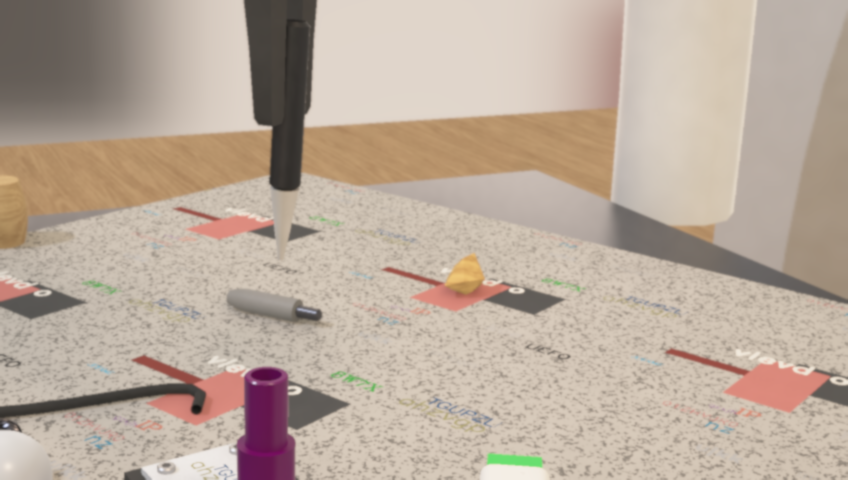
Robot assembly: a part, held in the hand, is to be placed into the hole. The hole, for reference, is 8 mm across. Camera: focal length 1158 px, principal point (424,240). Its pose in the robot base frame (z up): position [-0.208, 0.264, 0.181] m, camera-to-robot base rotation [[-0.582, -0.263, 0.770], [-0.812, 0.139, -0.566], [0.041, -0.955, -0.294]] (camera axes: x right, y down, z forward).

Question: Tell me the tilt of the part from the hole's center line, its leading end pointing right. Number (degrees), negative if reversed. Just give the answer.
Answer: -3

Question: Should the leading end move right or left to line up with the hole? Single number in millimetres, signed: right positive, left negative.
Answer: -3

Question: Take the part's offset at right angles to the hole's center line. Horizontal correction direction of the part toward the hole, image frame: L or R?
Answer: L

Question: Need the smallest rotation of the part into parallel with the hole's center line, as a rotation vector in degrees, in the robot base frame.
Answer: [-2, 1, 0]

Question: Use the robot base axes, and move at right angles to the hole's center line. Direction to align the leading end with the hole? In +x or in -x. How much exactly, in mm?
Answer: +x, 3 mm

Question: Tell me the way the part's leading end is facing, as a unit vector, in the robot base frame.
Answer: [0.02, 0.04, -1.00]

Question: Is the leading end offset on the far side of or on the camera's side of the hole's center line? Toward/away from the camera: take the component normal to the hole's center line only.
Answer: camera's side

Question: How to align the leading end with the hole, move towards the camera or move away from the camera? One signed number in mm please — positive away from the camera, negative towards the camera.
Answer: 1
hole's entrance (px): (266,374)
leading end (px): (280,259)
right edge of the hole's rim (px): (282,374)
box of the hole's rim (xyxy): [250, 368, 282, 381]
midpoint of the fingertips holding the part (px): (283,119)
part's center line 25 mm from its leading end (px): (286,160)
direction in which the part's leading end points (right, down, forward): [-0.09, 0.95, 0.29]

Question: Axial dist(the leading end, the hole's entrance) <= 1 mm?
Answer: no
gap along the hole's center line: 31 mm
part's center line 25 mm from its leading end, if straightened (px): (281,160)
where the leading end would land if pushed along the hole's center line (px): (280,376)
